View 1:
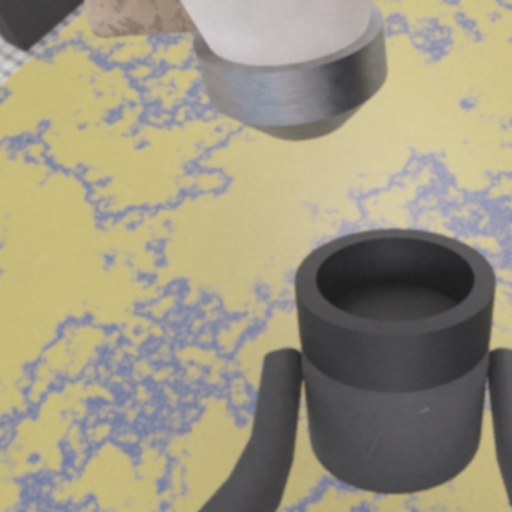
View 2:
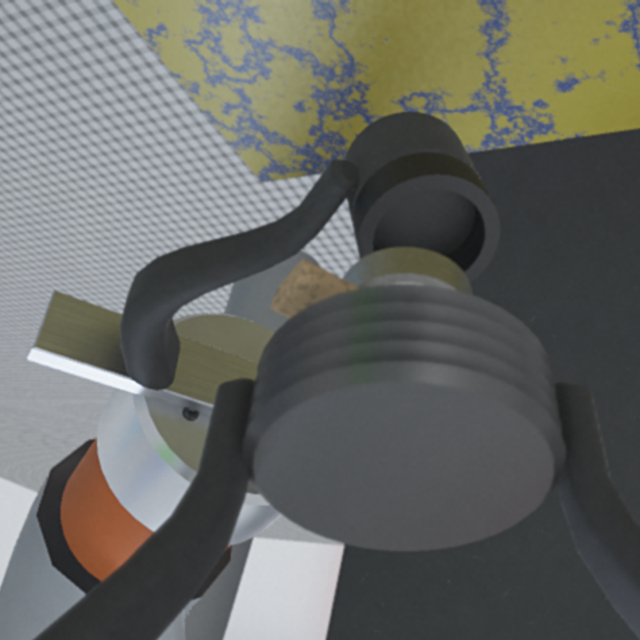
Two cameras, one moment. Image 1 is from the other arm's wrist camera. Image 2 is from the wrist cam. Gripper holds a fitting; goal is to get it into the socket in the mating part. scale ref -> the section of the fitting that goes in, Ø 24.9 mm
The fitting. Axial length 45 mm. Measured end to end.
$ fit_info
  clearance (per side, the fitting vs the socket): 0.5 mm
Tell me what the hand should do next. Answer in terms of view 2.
Swing the fitting's rear end 11 degrees right and 4 degrees to the near side, pivoting on its tip. Shift the fitting 7 mm right and 11 mm to the far side. Then slide it straight in.
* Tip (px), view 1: (305, 116)
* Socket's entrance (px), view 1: (395, 275)
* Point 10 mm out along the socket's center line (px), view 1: (395, 220)
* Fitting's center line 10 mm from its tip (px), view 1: (292, 49)
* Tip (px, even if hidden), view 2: (405, 277)
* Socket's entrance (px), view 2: (429, 240)
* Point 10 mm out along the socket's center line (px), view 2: (438, 265)
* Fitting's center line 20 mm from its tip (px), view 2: (404, 355)
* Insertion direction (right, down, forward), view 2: [-0.15, -0.62, 0.77]
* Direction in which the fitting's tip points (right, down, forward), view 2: [0.02, -0.72, 0.70]
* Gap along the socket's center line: 26 mm
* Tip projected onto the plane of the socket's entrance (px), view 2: (386, 210)
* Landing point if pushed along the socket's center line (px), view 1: (316, 270)
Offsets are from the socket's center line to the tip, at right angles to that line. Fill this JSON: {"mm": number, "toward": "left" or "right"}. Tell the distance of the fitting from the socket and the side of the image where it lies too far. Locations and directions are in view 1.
{"mm": 13, "toward": "left"}
